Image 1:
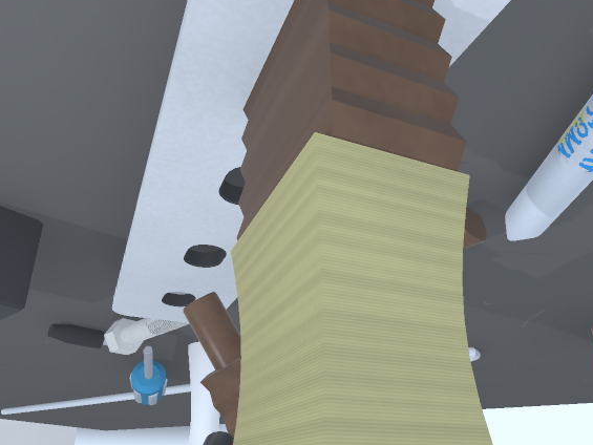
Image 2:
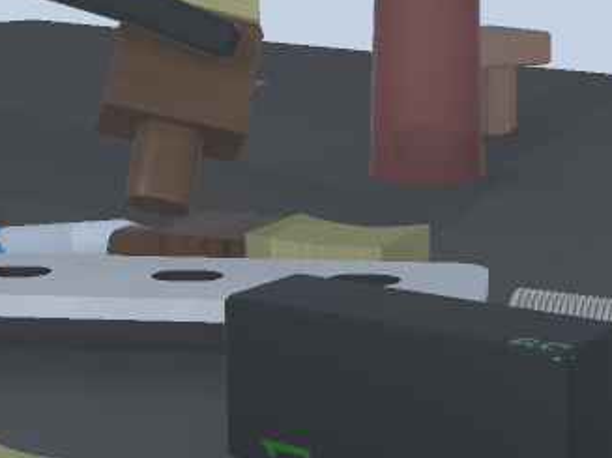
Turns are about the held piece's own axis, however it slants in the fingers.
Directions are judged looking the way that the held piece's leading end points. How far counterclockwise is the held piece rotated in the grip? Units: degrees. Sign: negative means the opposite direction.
-7.2
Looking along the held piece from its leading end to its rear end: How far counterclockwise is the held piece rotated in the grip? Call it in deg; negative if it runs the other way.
7.2
